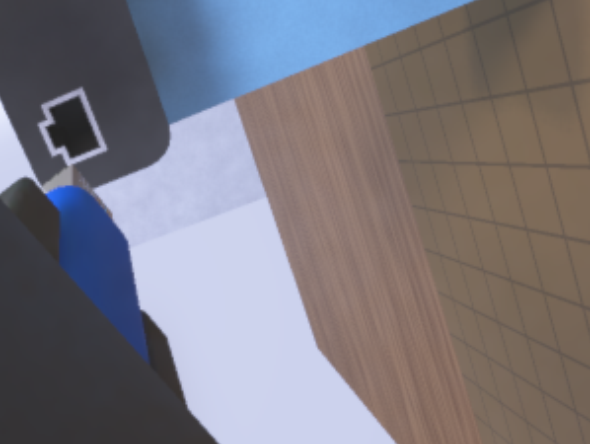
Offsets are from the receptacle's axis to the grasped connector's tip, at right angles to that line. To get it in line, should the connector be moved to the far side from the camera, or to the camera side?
To the camera side, 3 mm.
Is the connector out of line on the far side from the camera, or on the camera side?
On the far side from the camera, 3 mm.
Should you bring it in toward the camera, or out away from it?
In toward the camera
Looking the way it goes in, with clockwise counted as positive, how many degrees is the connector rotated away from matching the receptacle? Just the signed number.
-15
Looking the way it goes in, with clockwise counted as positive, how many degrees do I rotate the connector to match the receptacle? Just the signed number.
+15
